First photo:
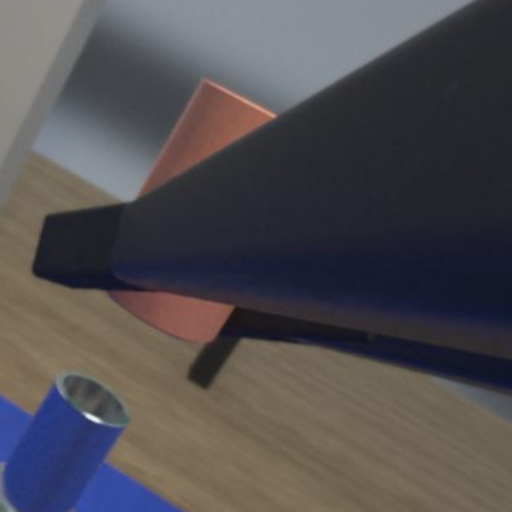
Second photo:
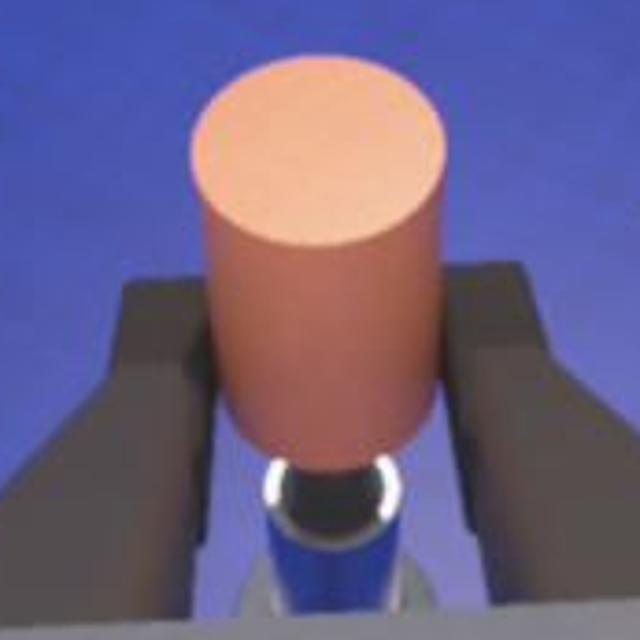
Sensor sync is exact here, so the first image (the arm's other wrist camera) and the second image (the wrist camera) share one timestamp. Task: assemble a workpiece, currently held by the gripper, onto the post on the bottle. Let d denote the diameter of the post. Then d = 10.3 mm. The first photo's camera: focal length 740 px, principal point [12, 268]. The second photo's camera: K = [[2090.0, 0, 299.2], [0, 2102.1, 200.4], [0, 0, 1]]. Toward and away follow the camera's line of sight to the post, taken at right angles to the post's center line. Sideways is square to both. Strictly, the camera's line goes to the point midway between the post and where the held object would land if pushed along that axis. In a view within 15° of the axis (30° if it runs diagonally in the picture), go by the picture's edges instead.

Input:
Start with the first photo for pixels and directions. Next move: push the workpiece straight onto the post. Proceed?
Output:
Yes. It's lined up and straight, so guide it straight on.

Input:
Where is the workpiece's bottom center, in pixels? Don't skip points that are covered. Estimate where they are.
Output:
[153, 303]

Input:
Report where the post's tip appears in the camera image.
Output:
[93, 396]

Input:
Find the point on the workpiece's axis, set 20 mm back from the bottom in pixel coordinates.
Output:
[246, 150]

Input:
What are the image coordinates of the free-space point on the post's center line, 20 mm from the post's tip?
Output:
[178, 259]

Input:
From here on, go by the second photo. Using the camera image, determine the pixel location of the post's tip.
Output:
[332, 488]

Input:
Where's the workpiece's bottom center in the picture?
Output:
[329, 380]

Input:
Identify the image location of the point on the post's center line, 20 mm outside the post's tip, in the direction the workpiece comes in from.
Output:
[327, 325]

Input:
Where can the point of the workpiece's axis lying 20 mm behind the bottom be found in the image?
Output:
[320, 193]

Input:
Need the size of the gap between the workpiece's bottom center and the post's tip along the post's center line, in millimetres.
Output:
14.1 mm

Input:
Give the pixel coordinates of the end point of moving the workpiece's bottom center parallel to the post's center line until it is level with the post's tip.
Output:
[332, 491]

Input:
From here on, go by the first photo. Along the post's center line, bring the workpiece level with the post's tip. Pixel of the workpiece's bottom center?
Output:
[94, 398]
